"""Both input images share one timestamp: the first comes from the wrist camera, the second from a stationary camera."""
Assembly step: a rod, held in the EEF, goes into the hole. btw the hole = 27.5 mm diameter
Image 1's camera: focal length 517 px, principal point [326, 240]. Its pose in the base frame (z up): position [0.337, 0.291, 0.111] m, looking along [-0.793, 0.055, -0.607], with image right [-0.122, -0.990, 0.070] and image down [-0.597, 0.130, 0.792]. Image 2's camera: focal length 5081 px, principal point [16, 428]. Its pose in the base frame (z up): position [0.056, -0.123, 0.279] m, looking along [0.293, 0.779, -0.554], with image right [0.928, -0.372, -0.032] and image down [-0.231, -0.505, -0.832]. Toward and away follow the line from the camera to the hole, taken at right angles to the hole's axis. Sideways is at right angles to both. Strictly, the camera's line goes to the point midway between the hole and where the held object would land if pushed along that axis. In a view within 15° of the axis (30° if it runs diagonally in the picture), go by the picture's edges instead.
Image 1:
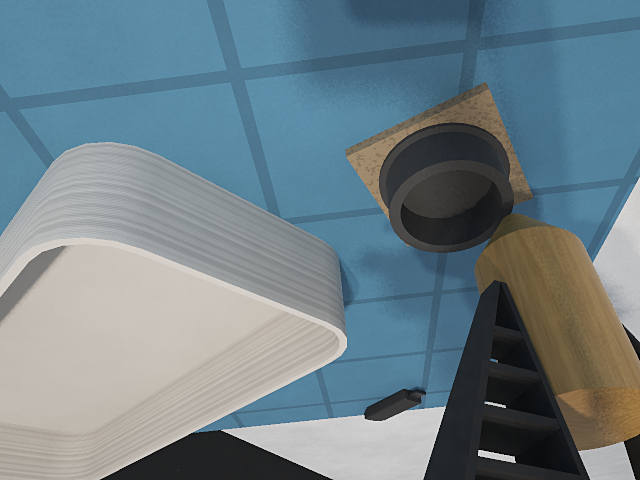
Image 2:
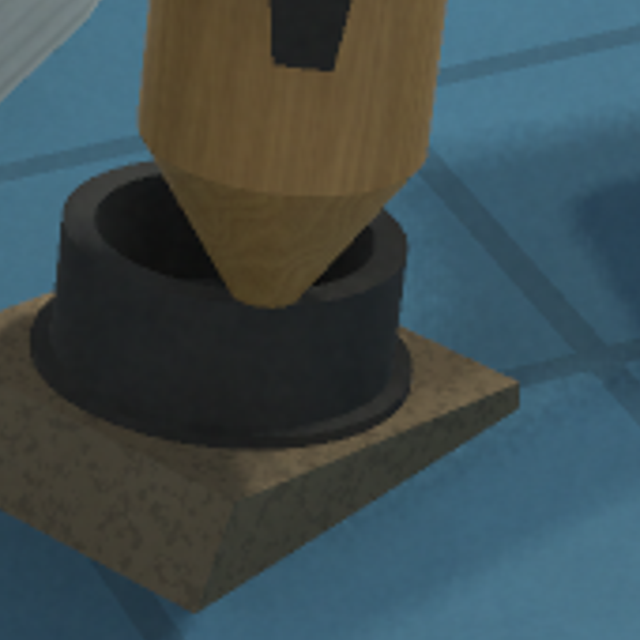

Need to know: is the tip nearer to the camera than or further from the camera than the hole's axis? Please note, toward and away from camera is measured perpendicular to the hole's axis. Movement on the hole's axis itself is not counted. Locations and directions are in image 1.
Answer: Further
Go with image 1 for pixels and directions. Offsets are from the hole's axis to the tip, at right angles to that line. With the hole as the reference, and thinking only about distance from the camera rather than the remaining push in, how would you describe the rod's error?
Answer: Further from the camera than the target
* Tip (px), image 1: [513, 222]
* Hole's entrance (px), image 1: [450, 210]
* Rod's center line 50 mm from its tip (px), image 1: [572, 385]
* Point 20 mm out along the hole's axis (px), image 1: [463, 263]
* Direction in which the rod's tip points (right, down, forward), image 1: [0.01, -0.70, 0.71]
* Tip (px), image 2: [264, 292]
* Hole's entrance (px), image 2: [235, 229]
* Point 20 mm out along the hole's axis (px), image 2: [256, 39]
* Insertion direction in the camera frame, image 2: [-0.08, 0.89, 0.45]
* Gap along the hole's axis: 1.7 mm
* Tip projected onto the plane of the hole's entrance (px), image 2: [262, 308]
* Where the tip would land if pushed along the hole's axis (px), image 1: [511, 217]
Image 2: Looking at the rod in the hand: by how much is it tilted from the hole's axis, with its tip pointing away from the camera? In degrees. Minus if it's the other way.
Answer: 0
